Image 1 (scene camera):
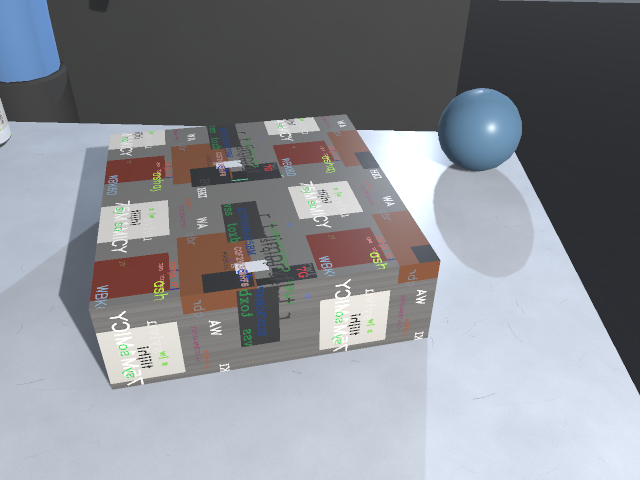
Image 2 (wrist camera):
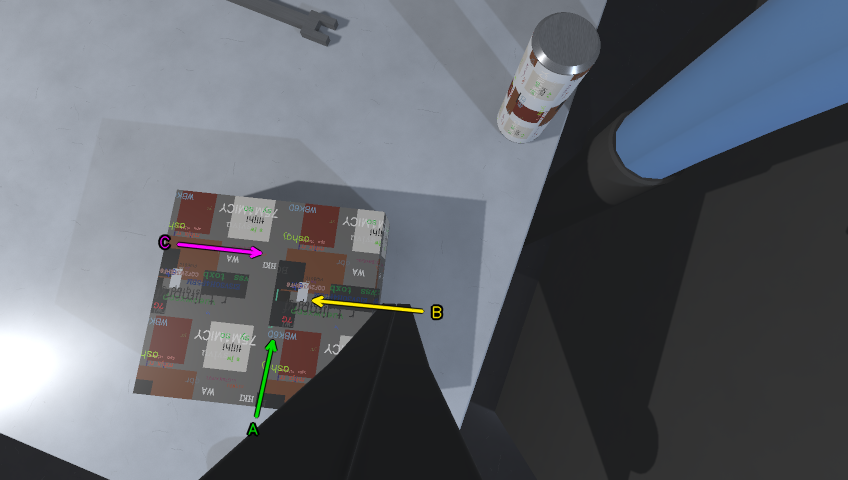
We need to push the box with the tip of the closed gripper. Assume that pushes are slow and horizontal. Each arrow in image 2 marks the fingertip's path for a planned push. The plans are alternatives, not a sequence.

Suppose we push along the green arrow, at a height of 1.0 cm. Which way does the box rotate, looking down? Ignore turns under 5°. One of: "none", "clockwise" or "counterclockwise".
none

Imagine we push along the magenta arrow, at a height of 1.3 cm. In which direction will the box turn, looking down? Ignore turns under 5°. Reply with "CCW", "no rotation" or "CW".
CW
